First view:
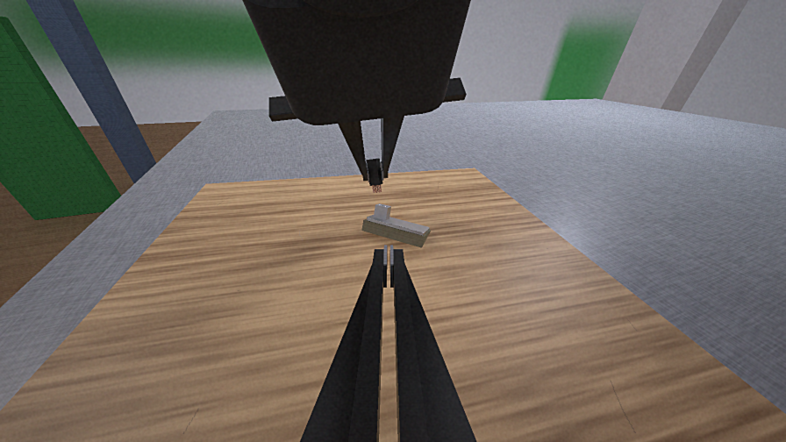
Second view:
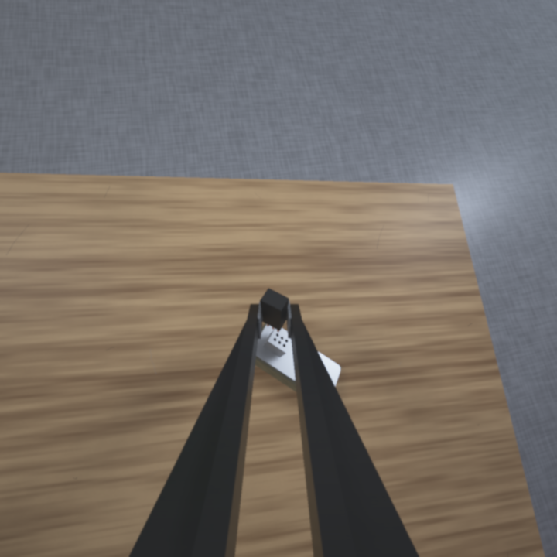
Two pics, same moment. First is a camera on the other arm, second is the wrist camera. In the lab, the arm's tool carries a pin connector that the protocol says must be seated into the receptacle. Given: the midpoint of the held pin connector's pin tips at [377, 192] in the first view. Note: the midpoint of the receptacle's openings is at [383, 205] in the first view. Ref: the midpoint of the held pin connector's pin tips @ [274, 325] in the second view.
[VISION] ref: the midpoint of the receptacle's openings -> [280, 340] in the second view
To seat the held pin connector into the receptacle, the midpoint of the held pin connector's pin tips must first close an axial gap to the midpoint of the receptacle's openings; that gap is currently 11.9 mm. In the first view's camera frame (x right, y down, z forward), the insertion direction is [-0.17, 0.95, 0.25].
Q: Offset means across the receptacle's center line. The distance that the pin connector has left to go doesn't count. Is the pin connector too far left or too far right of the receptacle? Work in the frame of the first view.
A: left

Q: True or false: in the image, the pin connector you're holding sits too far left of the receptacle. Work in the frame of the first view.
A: True

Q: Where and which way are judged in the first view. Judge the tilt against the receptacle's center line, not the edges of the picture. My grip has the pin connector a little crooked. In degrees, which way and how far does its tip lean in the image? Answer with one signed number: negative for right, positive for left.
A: -17°

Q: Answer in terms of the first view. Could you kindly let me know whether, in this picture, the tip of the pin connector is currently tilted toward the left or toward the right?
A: The tip is tilted toward the right.

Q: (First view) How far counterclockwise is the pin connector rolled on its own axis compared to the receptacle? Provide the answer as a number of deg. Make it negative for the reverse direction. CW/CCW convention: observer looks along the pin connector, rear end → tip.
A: -1

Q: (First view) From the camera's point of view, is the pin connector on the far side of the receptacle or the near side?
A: The far side

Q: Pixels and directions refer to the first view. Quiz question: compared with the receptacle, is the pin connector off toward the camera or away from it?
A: Away from it

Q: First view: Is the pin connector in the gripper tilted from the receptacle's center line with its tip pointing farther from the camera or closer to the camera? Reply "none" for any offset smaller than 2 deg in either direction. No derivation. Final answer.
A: none

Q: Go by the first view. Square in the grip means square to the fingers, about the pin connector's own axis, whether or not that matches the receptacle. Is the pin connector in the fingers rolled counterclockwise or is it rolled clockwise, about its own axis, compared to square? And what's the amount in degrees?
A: clockwise, 30 deg
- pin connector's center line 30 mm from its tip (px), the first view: [373, 163]
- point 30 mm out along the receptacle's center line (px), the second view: [298, 325]
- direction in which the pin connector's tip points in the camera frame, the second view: [-0.02, 0.55, 0.84]
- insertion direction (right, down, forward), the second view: [-0.30, 0.49, 0.82]
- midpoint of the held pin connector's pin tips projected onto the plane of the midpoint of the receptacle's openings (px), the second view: [269, 331]
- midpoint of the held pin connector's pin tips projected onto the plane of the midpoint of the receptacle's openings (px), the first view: [375, 203]
